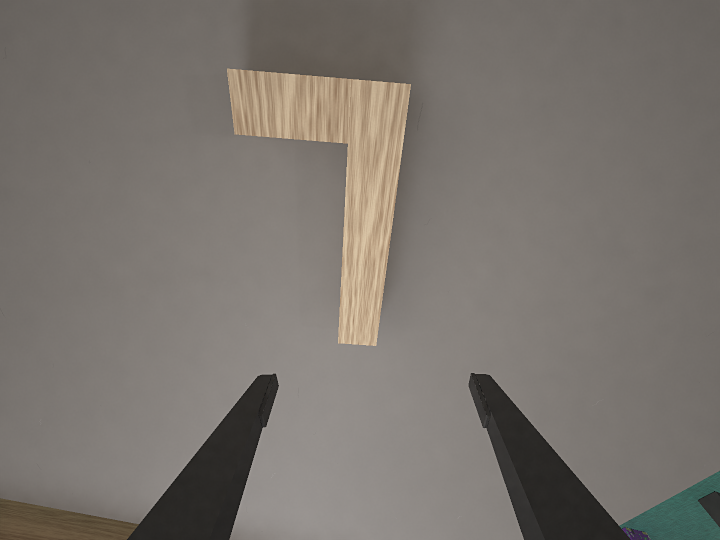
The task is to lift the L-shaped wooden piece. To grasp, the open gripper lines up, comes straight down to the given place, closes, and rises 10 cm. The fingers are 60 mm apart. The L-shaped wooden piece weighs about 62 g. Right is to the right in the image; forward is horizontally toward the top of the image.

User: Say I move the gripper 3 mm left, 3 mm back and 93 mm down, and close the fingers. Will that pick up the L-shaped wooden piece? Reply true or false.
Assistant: true

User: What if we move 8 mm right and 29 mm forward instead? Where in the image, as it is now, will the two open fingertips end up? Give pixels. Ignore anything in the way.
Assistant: [293, 303] and [519, 301]

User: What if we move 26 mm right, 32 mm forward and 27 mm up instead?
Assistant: [356, 377] and [689, 376]

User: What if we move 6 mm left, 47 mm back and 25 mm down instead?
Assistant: [291, 405] and [421, 405]

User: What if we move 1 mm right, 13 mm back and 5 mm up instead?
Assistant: [282, 421] and [470, 422]
